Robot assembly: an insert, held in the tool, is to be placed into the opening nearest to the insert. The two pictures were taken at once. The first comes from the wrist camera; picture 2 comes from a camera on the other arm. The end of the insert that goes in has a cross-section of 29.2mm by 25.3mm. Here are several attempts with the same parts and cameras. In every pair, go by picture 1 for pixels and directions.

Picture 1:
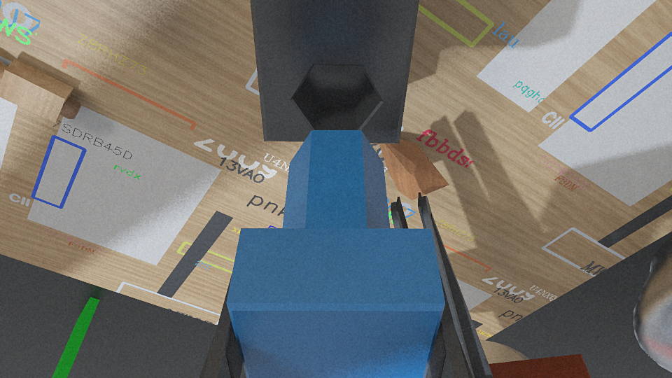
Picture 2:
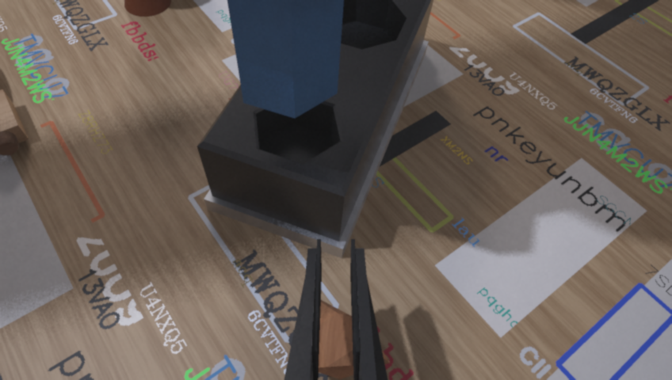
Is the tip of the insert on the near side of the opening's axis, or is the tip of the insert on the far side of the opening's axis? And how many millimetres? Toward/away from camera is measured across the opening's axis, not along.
far side, 6.0 mm

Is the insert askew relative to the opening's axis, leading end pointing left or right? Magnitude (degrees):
0°

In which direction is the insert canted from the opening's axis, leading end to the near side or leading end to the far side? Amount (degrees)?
0°
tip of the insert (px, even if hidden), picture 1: (336, 160)
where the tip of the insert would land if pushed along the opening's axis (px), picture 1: (336, 115)
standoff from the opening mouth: 24.4 mm

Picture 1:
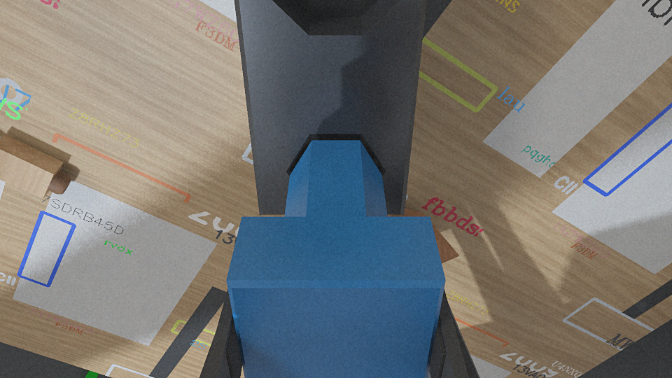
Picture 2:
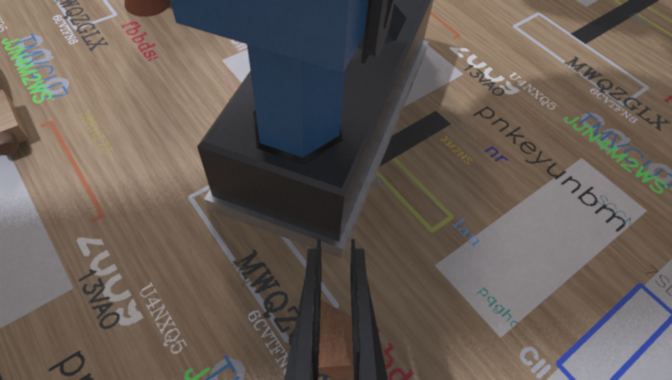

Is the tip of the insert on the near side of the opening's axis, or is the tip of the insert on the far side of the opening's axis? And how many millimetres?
0.0 mm

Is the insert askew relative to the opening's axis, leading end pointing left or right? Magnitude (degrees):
0°

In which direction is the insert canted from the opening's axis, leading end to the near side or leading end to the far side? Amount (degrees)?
0°
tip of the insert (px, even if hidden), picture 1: (335, 172)
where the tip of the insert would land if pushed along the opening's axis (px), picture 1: (335, 171)
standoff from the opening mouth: 0.7 mm
